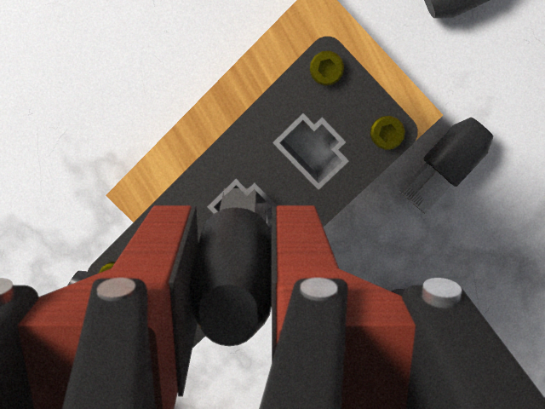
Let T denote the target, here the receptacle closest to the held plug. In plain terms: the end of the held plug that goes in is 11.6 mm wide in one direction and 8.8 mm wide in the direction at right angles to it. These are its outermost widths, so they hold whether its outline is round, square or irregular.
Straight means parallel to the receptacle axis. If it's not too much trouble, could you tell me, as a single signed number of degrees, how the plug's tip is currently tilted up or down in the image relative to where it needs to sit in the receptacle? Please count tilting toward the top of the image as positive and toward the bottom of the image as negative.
+13°
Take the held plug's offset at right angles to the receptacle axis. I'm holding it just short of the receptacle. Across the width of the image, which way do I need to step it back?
To the right.
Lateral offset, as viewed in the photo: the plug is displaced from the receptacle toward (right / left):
Left
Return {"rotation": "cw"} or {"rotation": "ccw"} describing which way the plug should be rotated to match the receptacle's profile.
{"rotation": "ccw"}
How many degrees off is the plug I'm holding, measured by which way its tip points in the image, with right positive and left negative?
-3°
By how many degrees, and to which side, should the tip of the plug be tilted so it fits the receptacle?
3° to the right
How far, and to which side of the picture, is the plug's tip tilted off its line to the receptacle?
3° to the left
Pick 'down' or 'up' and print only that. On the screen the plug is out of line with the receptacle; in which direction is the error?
up
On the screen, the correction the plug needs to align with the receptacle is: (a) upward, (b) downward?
(b) downward
